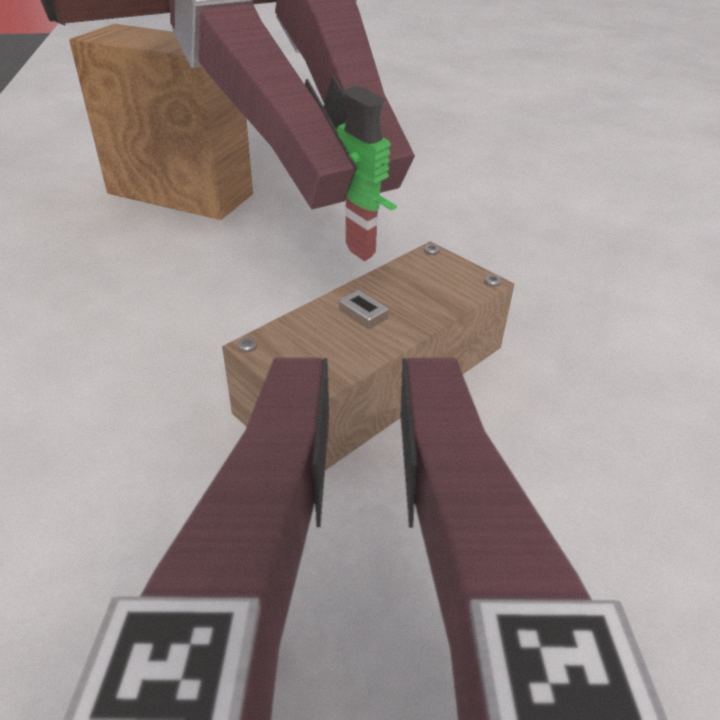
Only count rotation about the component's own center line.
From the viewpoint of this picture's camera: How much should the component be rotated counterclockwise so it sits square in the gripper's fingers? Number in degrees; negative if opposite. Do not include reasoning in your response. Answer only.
-13
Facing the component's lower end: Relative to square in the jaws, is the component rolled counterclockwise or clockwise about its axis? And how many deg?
Clockwise, 13°
